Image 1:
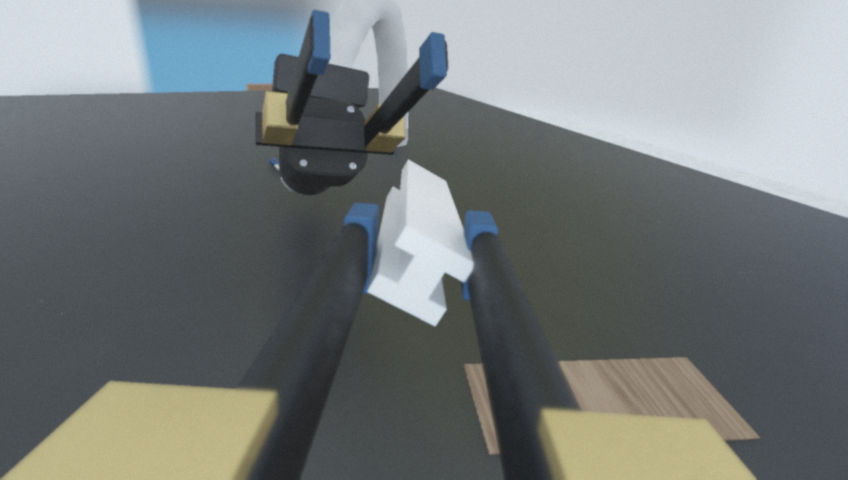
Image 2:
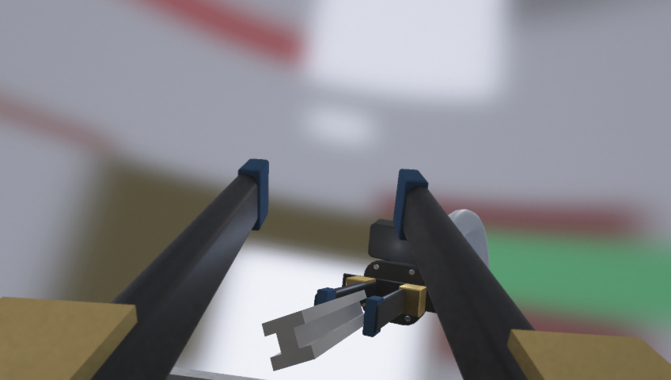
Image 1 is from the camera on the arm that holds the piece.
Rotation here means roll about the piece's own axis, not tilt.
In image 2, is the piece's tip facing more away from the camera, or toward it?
Toward
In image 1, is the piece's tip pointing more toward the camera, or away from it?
Away
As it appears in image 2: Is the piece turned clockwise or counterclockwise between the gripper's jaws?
Counterclockwise
